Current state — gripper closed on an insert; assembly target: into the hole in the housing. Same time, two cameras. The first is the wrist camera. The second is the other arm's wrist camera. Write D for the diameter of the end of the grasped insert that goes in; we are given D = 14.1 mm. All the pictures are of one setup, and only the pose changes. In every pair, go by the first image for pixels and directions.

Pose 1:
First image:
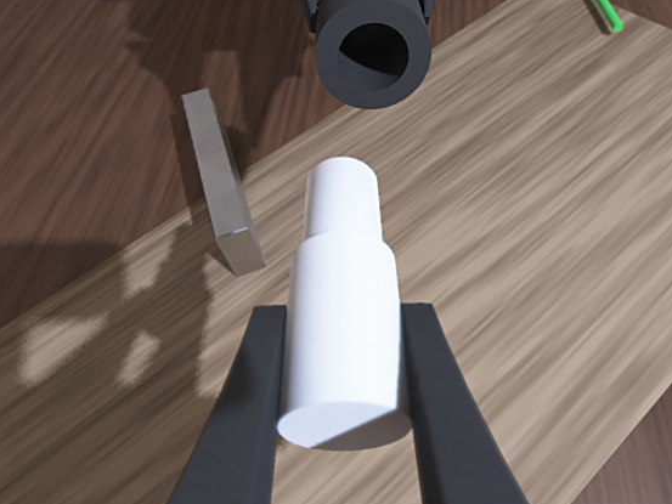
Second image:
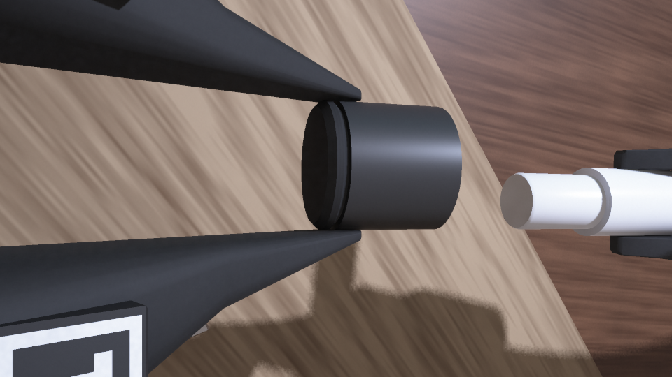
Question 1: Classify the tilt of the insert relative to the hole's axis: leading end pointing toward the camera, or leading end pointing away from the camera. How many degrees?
Toward, 1°
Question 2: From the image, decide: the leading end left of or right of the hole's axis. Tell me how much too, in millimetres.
Left, 8 mm
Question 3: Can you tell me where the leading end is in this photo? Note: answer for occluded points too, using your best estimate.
(341, 183)

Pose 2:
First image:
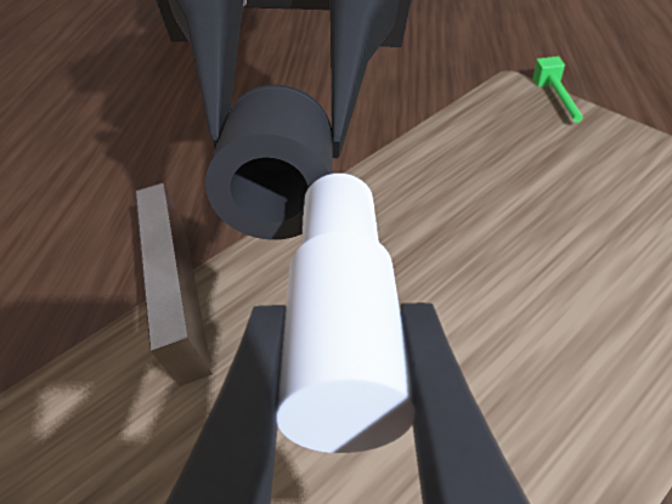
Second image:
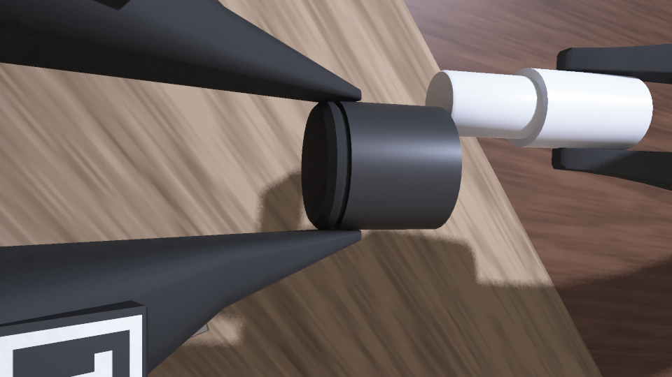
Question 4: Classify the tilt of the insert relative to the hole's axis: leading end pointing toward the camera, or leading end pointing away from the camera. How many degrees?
Toward, 1°
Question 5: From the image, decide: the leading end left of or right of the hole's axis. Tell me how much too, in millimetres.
Right, 14 mm
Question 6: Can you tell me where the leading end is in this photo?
(338, 201)

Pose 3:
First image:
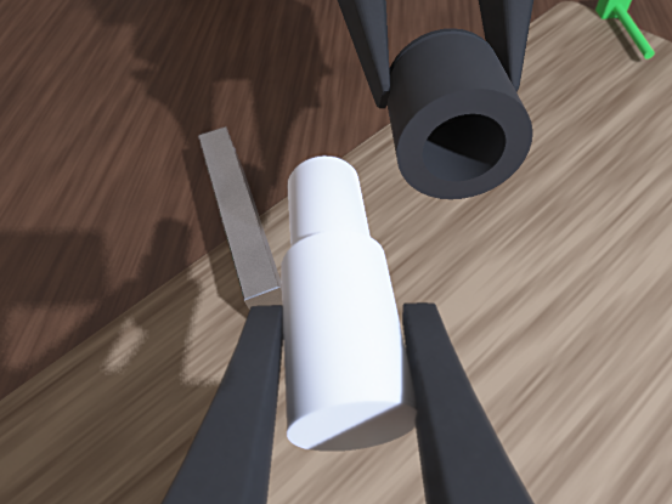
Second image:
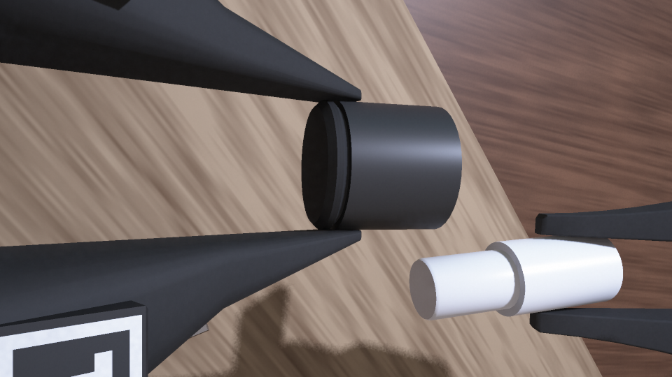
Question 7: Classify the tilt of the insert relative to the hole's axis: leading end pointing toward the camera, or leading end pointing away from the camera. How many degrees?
Toward, 3°
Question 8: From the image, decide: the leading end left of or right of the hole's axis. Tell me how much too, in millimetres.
Left, 28 mm
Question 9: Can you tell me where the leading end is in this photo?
(323, 182)
